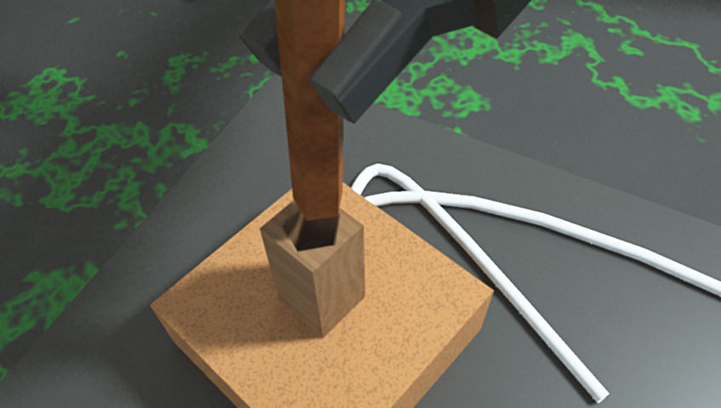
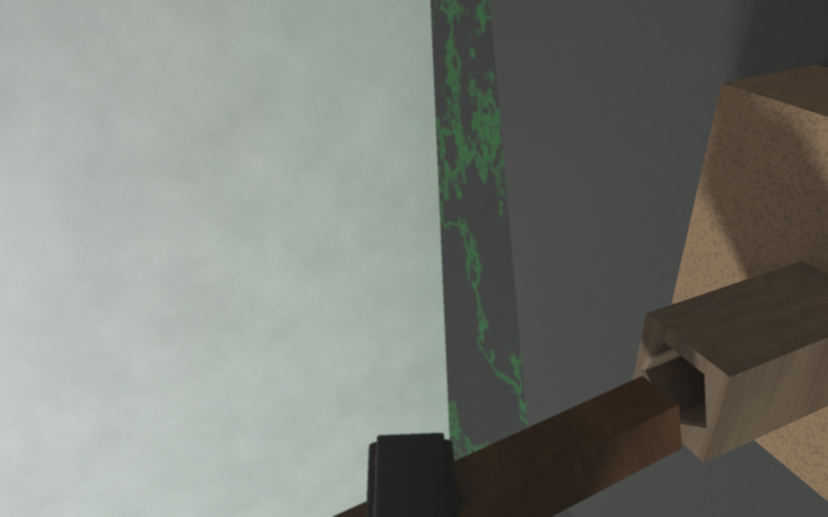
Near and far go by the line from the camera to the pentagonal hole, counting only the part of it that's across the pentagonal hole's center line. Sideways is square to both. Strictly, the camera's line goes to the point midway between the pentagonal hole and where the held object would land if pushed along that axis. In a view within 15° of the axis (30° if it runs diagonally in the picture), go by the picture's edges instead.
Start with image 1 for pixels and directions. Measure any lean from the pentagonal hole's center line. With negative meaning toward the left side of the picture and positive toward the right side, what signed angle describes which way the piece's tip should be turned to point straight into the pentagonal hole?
+3°
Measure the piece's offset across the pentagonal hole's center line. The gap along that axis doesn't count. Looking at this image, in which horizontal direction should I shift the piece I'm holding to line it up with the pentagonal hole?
To the left.
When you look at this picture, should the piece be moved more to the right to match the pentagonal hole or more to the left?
left
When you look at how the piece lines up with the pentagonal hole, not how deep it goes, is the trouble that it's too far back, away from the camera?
Yes
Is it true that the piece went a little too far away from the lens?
Yes
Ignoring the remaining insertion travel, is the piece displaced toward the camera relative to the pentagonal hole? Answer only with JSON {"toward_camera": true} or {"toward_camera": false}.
{"toward_camera": false}
